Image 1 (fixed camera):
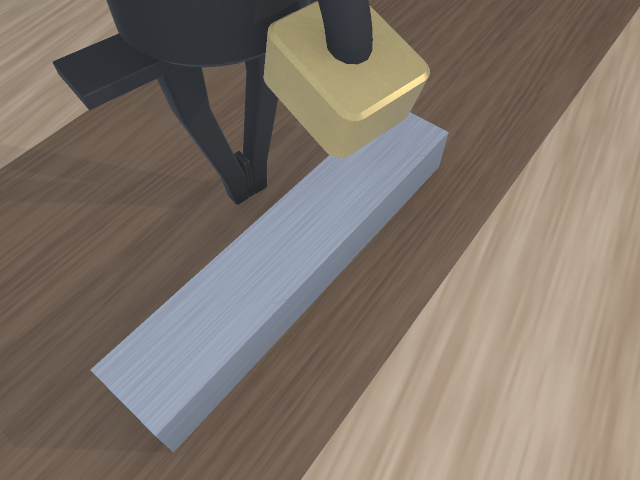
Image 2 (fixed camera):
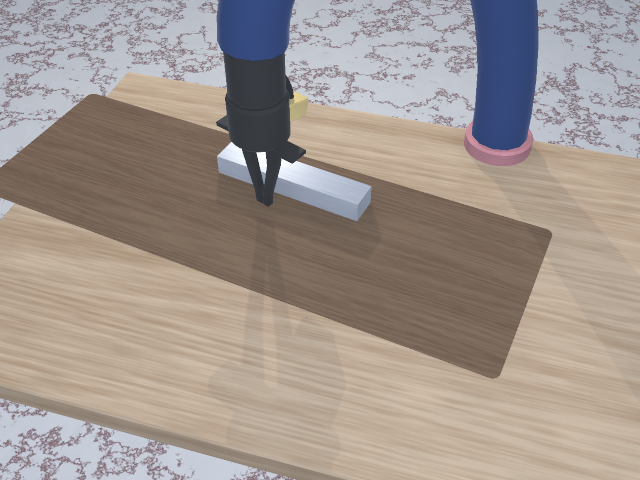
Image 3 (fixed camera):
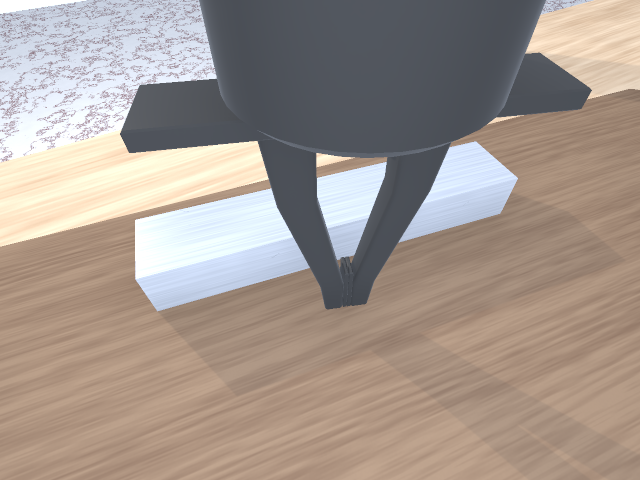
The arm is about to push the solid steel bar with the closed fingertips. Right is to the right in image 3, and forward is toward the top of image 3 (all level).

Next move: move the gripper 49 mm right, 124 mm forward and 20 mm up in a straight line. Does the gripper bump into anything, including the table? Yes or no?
Yes
